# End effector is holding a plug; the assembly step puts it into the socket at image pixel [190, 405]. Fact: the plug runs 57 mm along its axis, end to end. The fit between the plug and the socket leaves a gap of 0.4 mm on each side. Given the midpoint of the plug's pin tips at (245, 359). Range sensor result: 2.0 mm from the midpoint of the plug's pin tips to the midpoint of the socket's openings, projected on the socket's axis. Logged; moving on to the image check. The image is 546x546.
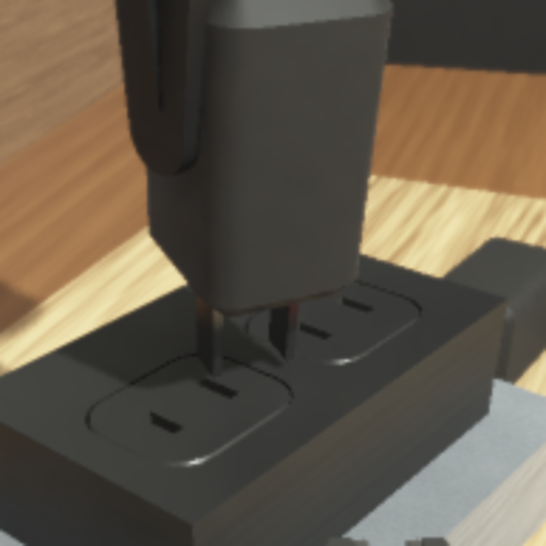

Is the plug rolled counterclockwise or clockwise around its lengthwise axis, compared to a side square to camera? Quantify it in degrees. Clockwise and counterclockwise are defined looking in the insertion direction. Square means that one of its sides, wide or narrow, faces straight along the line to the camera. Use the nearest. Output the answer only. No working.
26° counterclockwise
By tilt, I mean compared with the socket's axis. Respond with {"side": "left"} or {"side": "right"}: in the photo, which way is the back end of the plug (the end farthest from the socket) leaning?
{"side": "right"}
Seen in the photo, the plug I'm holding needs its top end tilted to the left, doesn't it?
Yes
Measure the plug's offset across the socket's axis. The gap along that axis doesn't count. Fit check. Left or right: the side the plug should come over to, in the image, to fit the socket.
Left
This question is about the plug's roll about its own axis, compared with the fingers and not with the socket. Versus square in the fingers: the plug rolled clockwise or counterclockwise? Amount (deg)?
20° clockwise
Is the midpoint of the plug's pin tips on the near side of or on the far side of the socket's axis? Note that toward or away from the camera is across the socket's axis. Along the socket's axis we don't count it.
Far side
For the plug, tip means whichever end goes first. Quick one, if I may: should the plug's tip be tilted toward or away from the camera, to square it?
Toward
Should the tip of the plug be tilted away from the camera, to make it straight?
No
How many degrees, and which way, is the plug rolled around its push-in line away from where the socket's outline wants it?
25° clockwise.
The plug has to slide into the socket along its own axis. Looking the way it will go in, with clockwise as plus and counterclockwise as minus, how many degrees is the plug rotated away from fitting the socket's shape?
+25°
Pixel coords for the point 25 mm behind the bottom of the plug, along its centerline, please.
(252, 211)
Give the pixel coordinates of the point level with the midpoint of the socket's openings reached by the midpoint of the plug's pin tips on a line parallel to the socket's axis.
(245, 370)
